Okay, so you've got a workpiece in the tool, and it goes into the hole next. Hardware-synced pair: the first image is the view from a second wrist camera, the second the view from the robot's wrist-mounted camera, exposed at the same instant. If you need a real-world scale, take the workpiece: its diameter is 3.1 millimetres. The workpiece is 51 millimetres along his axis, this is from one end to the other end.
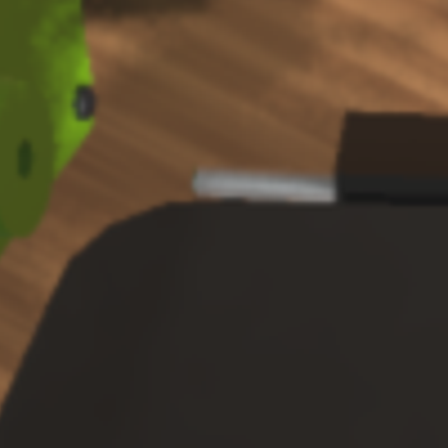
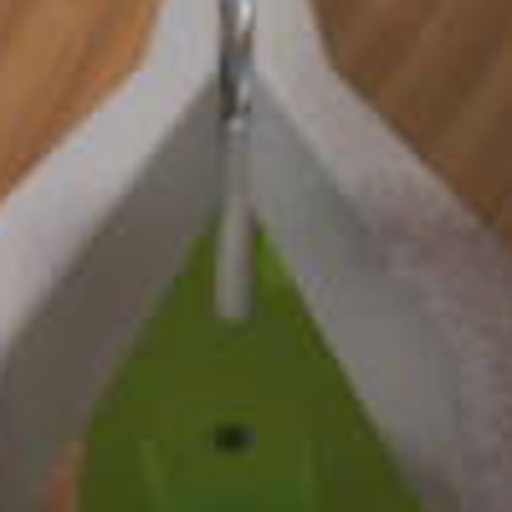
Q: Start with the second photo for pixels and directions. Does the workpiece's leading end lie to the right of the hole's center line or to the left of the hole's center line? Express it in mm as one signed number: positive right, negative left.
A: +1.0
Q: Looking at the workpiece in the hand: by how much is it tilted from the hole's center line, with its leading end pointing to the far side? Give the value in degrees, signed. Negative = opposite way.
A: -5
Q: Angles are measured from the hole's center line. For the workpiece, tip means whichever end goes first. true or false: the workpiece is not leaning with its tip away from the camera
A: true
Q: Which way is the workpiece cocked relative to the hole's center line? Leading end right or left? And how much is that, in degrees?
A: Left, 4°
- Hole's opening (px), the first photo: (25, 159)
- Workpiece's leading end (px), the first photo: (195, 179)
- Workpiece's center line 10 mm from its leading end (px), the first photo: (295, 184)
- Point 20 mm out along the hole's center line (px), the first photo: (210, 171)
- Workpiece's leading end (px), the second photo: (232, 313)
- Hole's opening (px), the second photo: (231, 438)
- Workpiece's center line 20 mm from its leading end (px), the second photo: (234, 140)
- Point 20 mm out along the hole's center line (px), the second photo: (220, 301)
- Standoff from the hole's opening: 18.4 mm
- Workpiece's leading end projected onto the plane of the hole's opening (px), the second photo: (241, 437)
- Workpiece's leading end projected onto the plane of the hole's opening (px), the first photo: (26, 168)
